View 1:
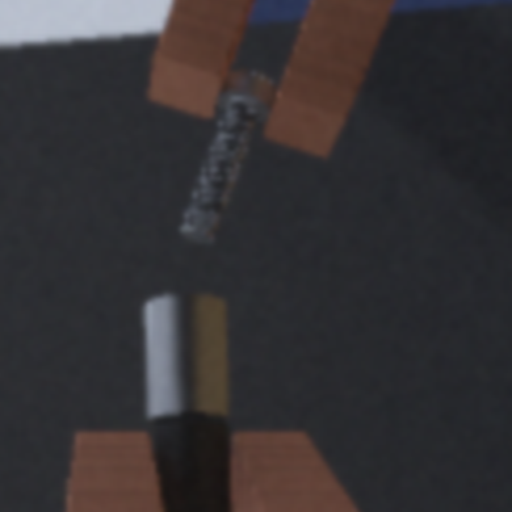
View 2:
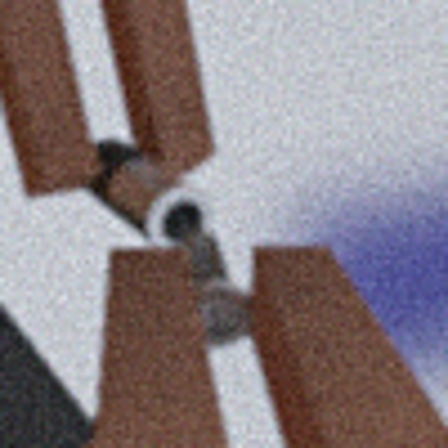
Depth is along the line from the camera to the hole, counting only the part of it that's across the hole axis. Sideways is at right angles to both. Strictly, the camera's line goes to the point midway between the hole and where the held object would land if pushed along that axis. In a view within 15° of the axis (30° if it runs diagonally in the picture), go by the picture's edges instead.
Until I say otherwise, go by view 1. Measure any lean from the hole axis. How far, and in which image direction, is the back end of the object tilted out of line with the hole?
20° to the right
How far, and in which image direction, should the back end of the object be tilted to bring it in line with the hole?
20° to the left
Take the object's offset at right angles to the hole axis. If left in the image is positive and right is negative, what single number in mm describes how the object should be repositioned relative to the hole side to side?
+1 mm
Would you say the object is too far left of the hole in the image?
No
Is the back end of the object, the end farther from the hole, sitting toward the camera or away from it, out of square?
Away from it
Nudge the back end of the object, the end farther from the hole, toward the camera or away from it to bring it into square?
Toward the camera
